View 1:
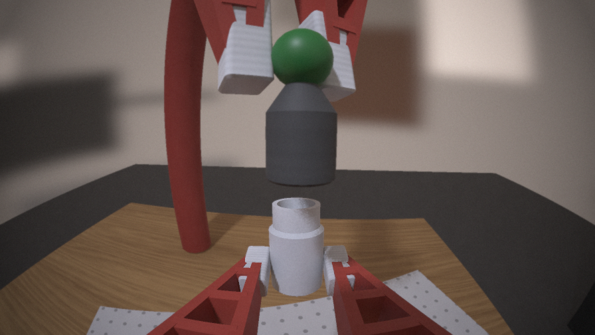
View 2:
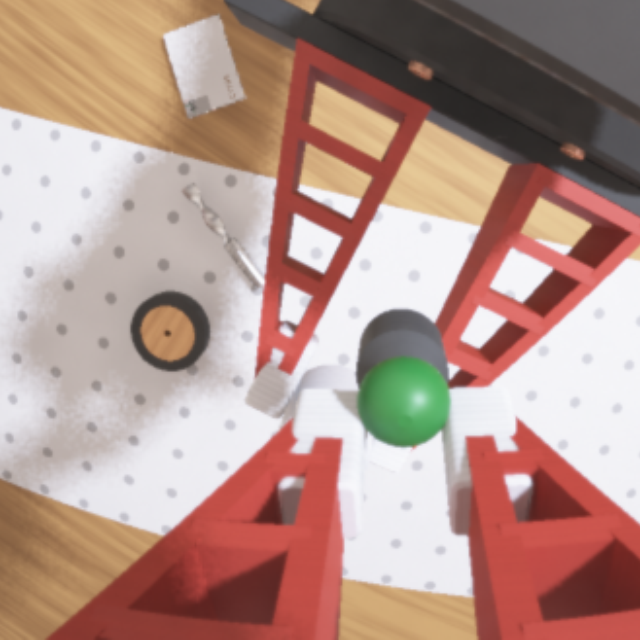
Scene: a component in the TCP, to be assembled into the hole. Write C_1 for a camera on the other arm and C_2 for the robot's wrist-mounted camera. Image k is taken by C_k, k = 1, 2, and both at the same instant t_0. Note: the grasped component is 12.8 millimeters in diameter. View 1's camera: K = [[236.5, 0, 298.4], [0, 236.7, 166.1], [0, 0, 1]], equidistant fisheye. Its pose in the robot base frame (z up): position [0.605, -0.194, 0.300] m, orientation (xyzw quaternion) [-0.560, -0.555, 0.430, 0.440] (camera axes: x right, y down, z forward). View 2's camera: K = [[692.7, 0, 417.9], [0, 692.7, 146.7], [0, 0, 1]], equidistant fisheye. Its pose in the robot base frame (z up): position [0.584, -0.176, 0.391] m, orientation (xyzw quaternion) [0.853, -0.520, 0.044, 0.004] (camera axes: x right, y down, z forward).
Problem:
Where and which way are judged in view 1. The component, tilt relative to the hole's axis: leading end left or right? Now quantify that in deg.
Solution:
left, 0.9°
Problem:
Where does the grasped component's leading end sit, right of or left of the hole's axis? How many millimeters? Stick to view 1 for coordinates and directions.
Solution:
right, 1 mm
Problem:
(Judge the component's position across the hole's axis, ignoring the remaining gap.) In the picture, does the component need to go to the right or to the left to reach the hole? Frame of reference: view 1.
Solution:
It needs to go to the left.
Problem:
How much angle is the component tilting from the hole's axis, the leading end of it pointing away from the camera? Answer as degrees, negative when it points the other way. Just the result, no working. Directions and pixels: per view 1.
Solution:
3.5
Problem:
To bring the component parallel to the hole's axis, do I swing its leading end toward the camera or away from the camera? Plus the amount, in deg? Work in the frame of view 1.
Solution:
toward, 3.5°
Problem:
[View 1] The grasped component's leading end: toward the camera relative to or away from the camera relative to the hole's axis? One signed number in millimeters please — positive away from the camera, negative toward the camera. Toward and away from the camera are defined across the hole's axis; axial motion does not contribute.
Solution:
-36
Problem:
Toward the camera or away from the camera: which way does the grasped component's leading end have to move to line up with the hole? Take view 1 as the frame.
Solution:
away
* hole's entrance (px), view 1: [296, 203]
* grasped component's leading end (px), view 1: [300, 179]
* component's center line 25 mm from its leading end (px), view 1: [302, 44]
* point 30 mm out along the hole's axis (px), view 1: [295, 115]
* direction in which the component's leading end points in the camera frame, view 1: [-0.01, 0.99, 0.17]
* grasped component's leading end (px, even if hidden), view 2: [400, 347]
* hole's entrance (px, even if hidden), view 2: [317, 474]
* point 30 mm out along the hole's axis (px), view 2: [297, 574]
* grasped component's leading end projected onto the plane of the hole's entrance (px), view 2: [400, 316]
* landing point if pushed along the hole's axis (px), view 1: [300, 250]
